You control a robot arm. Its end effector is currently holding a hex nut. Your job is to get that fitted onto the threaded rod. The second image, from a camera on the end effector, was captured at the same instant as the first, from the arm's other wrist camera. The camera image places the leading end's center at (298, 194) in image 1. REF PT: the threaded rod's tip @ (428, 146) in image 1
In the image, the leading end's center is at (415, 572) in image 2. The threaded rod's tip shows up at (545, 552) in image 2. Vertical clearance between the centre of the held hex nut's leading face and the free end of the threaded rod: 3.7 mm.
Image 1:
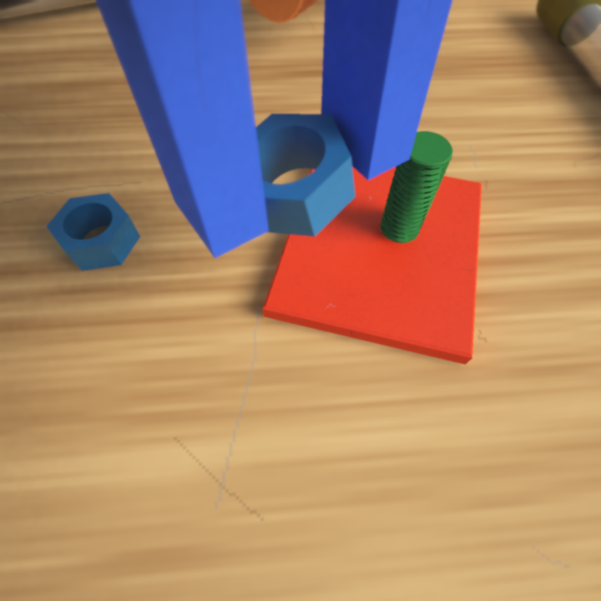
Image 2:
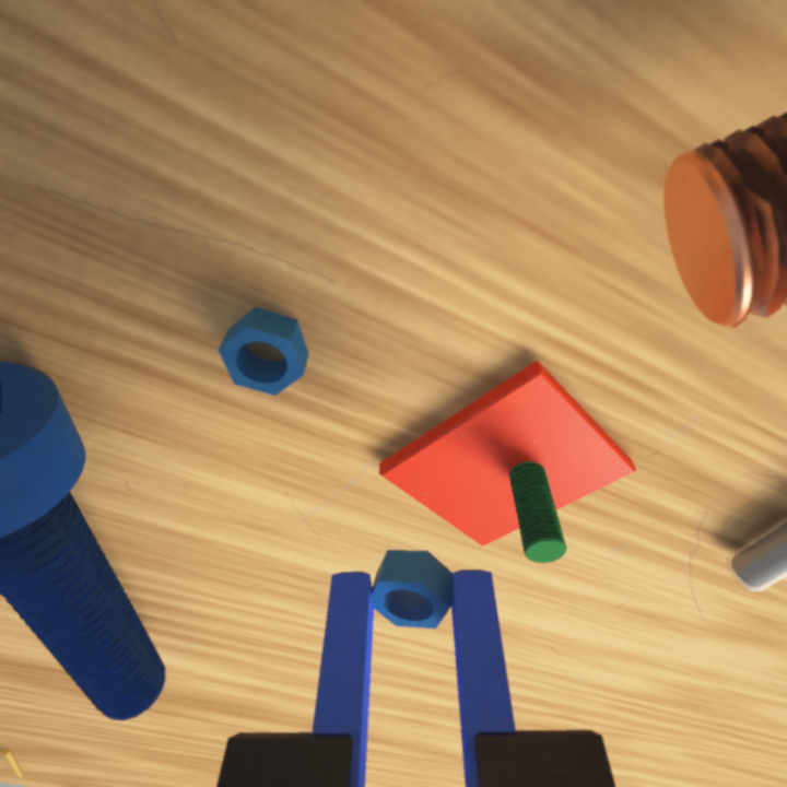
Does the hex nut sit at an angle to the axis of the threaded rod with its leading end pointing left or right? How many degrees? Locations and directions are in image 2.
Right, 10°
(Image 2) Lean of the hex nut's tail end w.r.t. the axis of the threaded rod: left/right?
Left
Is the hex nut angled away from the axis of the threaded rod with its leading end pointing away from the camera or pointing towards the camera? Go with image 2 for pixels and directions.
Away
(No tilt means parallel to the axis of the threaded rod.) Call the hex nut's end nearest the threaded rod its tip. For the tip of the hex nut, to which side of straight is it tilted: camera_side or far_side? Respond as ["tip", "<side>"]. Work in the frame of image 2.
["tip", "far_side"]
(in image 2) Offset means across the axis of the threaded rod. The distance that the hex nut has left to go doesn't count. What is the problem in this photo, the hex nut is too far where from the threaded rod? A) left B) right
A
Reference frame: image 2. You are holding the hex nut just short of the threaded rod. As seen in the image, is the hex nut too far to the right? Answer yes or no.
No
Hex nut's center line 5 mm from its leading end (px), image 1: (290, 165)
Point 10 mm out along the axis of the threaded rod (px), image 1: (450, 83)
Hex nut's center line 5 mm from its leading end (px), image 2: (410, 596)
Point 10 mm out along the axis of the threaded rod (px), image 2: (557, 603)
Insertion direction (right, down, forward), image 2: [0.01, -0.65, 0.76]
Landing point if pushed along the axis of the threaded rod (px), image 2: (414, 554)
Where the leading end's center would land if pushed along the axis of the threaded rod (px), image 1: (298, 214)
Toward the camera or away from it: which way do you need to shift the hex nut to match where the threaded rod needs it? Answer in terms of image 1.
Away
